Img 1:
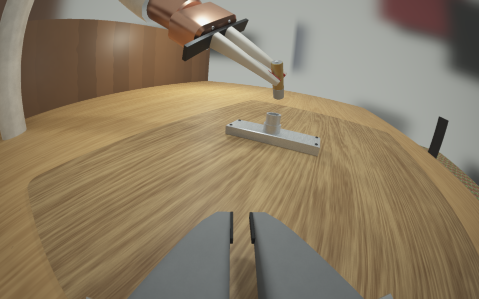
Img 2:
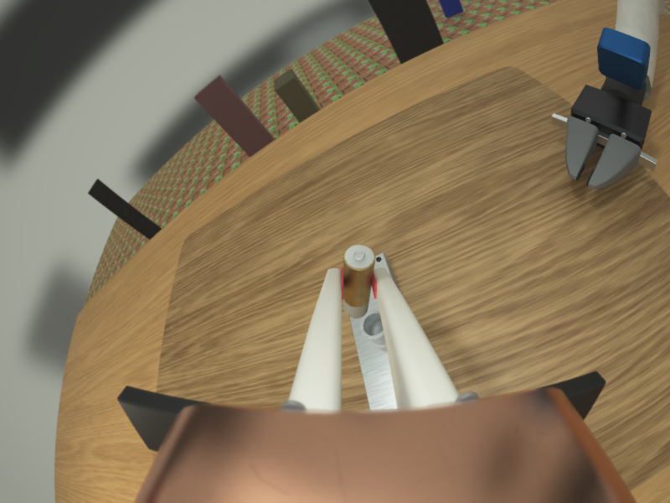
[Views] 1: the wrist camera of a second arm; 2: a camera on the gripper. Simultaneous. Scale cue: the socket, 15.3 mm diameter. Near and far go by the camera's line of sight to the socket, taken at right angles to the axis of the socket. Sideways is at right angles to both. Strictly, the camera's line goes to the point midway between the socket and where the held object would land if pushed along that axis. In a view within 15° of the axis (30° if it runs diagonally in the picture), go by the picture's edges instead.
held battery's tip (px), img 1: (278, 96)
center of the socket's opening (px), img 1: (273, 114)
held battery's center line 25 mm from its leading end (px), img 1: (277, 80)
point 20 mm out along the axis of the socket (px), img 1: (275, 99)
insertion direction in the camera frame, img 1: [-0.09, 0.91, 0.41]
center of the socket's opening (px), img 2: (374, 324)
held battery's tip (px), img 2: (355, 307)
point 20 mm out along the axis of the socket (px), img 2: (360, 313)
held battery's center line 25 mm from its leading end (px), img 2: (357, 285)
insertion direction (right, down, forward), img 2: [0.48, 0.52, 0.71]
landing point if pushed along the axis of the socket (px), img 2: (372, 320)
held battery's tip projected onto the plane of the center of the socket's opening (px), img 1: (276, 114)
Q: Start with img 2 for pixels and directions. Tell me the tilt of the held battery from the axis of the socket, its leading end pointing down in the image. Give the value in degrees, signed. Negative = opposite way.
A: +22
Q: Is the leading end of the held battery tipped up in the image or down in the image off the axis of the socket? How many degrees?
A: down, 22°
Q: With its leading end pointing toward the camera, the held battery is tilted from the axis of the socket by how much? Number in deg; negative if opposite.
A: -18
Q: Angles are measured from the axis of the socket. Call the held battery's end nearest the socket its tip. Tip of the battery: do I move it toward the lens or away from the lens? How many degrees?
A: Toward the lens, 18°
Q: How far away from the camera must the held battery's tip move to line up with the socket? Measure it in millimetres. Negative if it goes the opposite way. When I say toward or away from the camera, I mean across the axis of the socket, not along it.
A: -2.8
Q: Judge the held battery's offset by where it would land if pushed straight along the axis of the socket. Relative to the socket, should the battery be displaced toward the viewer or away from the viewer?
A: Toward the viewer
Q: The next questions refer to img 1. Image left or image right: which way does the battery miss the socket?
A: Image right
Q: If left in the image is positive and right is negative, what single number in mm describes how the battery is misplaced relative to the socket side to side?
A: -2.9 mm
